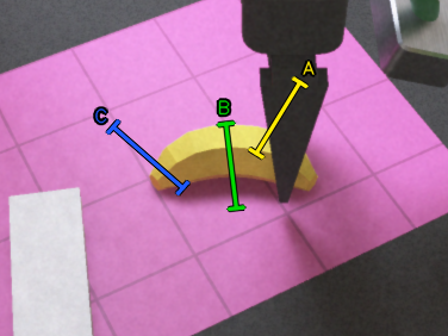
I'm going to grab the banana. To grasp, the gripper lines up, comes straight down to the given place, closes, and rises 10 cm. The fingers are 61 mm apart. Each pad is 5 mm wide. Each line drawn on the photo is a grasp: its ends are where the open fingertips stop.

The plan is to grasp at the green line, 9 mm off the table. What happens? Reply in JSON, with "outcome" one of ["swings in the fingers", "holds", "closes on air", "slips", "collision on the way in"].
{"outcome": "holds"}
